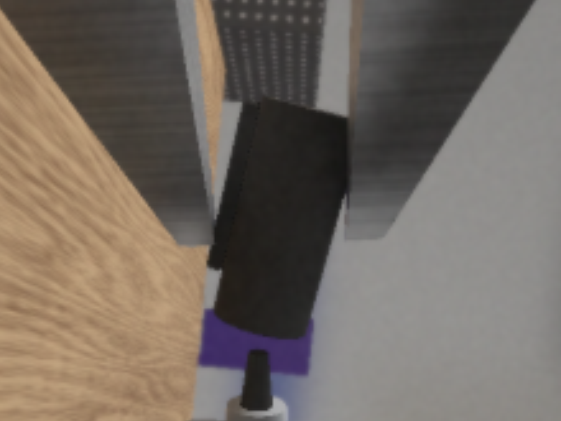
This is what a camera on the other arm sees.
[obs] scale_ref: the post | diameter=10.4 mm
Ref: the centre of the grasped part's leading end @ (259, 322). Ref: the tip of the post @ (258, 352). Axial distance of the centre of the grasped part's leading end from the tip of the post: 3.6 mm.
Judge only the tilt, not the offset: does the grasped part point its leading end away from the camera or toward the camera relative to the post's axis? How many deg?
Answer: 2 degrees toward

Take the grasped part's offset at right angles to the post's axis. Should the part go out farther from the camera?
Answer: No

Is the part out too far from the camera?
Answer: Yes

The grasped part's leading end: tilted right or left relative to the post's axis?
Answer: Left

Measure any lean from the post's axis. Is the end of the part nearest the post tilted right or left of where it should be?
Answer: left

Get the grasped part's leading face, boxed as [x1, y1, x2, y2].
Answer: [212, 306, 305, 340]

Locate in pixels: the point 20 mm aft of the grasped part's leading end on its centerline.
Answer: (292, 193)

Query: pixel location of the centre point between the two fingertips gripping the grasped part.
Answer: (280, 235)

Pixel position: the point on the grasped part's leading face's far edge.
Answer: (259, 310)

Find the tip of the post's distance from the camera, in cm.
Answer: 13.4 cm

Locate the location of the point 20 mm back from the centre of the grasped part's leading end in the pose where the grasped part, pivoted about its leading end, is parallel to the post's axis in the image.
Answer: (264, 189)

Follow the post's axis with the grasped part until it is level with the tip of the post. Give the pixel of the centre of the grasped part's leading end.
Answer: (258, 344)

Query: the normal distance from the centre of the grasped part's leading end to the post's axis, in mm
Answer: 4
